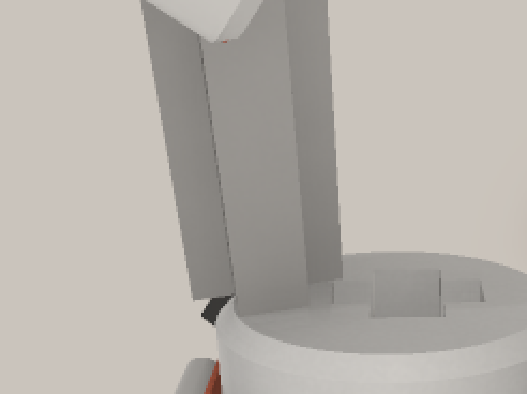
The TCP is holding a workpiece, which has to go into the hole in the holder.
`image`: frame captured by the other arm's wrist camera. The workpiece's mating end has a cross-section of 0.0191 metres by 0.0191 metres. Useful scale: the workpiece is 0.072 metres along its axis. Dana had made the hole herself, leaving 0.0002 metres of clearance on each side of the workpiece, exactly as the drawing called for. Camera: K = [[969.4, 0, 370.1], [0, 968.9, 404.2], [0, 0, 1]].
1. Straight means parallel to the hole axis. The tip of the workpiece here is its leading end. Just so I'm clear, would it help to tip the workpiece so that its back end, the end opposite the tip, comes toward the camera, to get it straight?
No

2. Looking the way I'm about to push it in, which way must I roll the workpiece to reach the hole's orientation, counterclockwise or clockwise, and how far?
Clockwise, 14°.

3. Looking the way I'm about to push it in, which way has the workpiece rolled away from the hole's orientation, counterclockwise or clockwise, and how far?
Counterclockwise, 14°.

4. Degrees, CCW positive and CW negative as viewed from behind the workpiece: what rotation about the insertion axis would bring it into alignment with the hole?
-14°

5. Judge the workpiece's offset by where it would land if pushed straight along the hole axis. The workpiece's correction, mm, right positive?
18.3 mm

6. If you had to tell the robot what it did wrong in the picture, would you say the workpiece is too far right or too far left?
I'd say it's too far left.

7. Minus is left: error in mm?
-18.3 mm

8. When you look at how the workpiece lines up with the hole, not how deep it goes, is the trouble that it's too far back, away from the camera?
Yes
